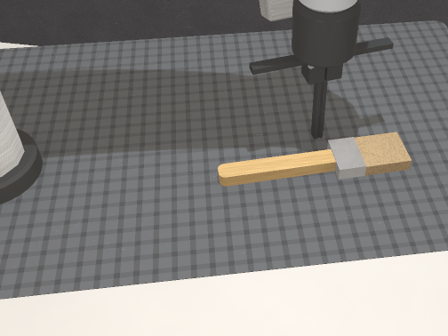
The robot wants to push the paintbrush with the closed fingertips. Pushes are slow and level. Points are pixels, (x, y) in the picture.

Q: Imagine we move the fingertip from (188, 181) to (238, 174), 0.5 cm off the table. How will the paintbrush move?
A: It slides along with almost no turn.
